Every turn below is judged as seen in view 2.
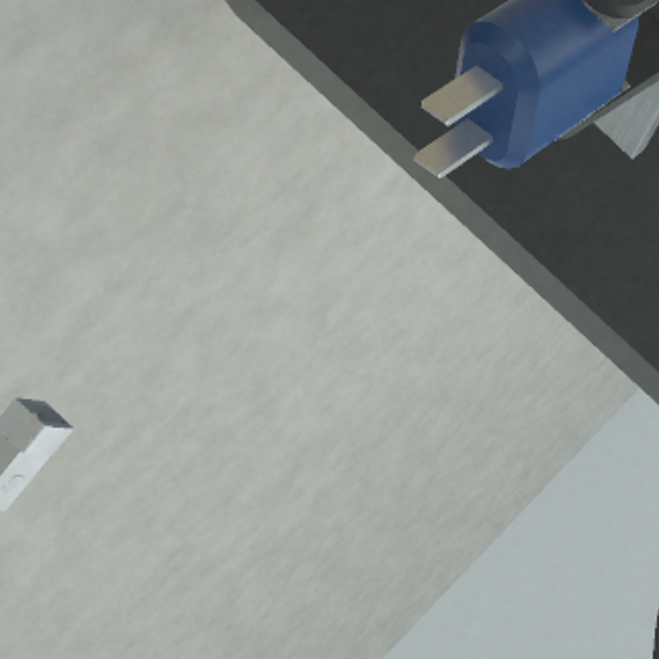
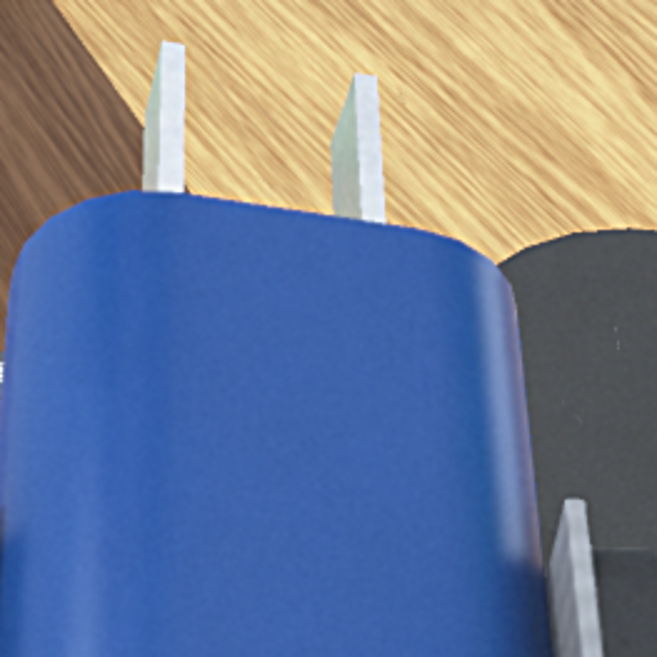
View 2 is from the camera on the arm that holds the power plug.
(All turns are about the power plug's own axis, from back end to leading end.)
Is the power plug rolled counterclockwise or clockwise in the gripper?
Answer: Clockwise
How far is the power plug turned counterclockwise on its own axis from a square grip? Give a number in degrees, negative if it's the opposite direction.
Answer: -12
